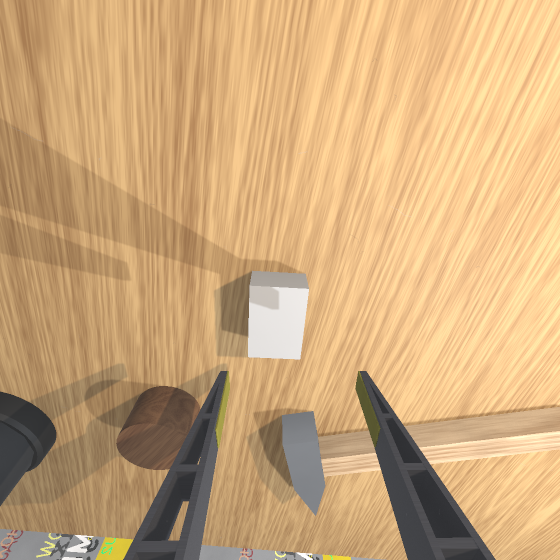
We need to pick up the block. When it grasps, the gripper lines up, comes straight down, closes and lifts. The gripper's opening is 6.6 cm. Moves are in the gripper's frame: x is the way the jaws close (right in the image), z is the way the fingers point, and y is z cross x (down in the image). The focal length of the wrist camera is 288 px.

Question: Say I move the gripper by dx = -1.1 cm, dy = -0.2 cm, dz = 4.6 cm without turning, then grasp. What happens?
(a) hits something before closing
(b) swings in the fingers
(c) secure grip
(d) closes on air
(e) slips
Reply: d

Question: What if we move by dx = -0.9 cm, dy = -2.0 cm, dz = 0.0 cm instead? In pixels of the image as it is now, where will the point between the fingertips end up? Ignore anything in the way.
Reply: (275, 349)

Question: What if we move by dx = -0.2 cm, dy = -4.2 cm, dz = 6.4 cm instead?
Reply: (286, 258)

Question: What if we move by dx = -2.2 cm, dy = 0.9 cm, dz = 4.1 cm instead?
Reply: (256, 343)

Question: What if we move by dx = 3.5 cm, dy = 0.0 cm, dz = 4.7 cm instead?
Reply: (341, 326)

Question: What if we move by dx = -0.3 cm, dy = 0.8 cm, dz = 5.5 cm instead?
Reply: (283, 330)

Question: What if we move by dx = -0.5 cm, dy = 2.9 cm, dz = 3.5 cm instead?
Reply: (282, 373)

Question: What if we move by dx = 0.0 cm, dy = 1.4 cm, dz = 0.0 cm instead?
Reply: (292, 399)
